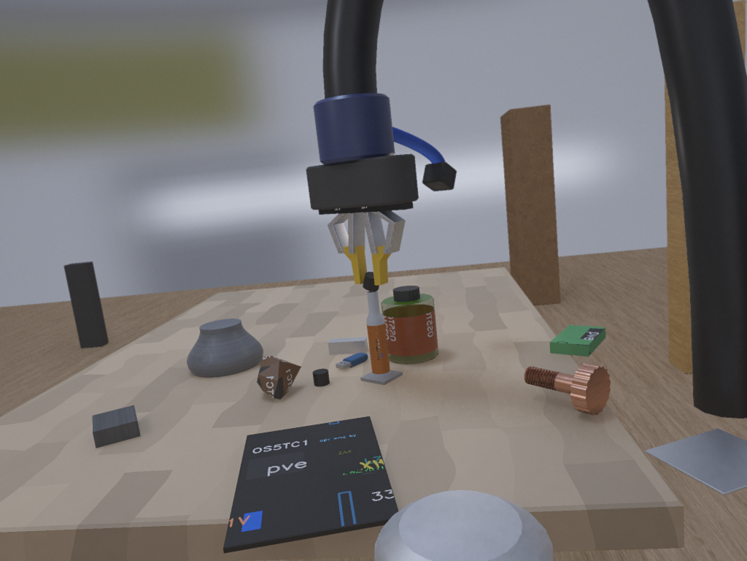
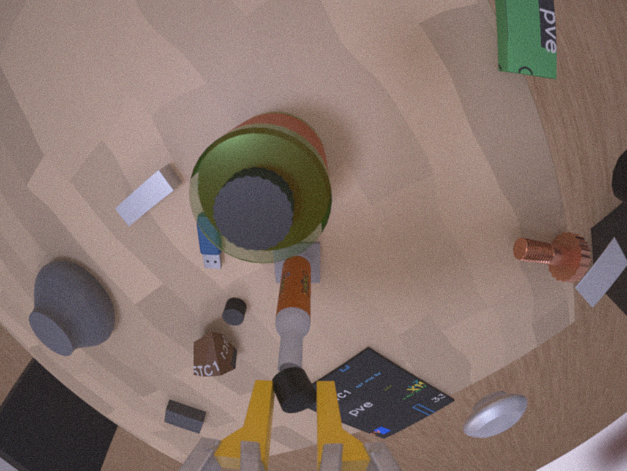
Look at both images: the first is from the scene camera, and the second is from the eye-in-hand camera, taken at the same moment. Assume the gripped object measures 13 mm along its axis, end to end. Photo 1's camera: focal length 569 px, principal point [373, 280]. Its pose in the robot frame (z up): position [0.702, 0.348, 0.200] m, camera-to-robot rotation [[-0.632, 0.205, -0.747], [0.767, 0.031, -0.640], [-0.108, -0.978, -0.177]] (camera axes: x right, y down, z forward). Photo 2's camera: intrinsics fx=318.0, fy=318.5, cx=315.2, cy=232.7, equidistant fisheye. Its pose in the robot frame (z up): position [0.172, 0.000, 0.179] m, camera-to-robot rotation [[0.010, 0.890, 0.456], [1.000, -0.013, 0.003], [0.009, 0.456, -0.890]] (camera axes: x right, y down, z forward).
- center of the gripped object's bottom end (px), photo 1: [370, 287]
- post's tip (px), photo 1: [372, 291]
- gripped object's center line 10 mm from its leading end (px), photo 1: [372, 278]
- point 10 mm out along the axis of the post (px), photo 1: [371, 281]
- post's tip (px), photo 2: [289, 369]
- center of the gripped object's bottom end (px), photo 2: [288, 378]
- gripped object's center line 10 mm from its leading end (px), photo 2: [296, 395]
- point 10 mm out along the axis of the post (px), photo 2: [288, 387]
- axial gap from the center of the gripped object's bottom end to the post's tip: 0.42 cm
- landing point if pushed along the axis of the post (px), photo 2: [288, 371]
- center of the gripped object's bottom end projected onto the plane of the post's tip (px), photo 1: [371, 291]
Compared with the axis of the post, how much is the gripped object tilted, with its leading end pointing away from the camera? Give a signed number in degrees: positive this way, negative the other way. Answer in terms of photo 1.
16.4
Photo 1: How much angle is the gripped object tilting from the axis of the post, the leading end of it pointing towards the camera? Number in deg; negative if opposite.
-16.4
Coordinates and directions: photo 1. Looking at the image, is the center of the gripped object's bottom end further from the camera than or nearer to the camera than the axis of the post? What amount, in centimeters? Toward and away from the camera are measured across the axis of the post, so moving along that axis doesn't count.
0.07 cm nearer
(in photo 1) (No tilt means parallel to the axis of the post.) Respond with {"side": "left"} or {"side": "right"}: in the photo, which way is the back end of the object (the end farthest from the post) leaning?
{"side": "right"}
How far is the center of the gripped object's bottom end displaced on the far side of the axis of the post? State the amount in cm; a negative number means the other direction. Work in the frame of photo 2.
0.14
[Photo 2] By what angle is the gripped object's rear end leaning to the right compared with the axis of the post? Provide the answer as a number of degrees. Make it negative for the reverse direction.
23.3
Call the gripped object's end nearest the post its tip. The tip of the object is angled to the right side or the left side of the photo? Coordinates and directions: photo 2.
It is angled to the left side.
